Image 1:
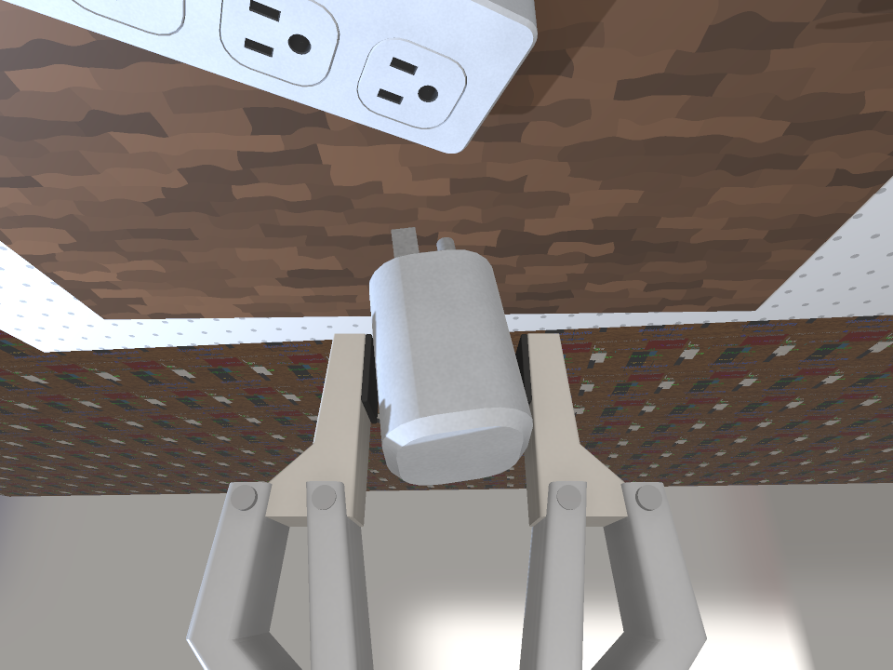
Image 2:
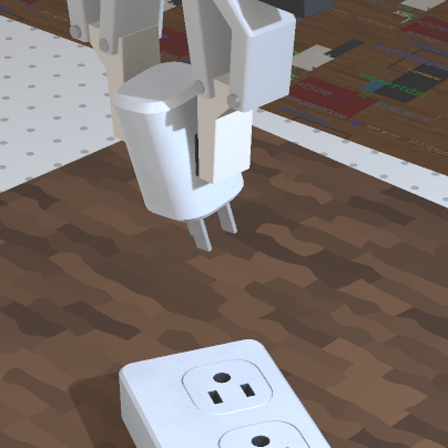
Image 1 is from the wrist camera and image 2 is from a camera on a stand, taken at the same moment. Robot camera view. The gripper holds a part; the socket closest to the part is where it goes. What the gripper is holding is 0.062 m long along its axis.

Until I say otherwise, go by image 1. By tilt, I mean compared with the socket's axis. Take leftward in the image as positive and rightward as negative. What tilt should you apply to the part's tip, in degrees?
-7.8°

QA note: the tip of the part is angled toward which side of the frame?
Left

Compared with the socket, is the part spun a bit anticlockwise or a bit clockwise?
anticlockwise

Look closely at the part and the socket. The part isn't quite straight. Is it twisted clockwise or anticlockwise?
anticlockwise

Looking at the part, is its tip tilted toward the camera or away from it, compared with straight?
away

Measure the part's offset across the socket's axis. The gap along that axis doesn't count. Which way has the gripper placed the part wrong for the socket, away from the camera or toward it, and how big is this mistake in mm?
Toward the camera, 3.3 mm.

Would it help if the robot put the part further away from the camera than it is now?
Yes

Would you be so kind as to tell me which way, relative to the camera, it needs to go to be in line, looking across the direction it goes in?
Away from the camera

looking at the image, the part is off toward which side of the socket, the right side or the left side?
the right side

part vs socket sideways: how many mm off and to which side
5.2 mm, right
